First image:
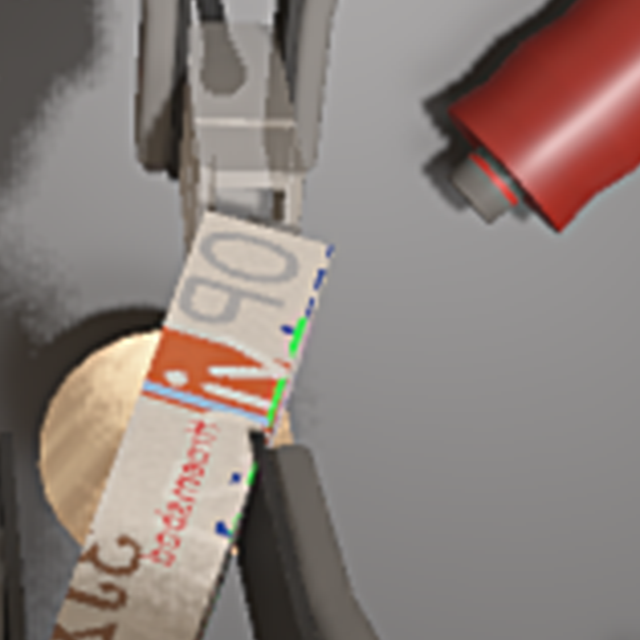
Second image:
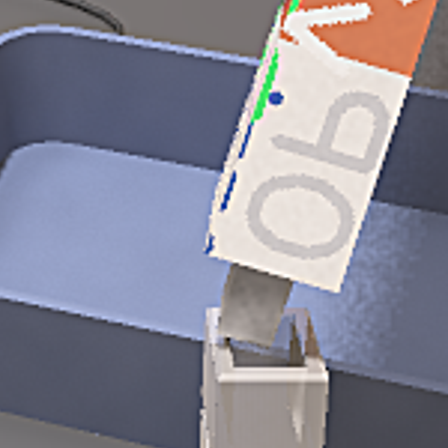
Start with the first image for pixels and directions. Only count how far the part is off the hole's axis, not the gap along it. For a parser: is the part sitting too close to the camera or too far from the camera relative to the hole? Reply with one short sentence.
It is too far from the camera.

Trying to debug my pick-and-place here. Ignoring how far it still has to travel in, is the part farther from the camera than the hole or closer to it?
Farther

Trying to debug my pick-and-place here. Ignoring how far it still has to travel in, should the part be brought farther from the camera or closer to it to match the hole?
Closer

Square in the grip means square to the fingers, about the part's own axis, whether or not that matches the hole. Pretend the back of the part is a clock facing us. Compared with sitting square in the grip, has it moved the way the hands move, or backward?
It has moved the way the hands move, 8°.

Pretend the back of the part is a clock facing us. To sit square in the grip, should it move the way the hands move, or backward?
It should move backward, 8°.

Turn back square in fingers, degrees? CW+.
-8°

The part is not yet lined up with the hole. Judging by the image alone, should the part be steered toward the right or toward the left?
Toward the left

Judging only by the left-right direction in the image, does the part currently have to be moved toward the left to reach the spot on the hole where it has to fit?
Yes

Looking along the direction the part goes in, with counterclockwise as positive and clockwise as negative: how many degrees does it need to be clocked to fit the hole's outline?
8°

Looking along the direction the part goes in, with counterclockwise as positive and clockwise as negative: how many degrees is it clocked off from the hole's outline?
-8°

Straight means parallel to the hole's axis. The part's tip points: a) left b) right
b
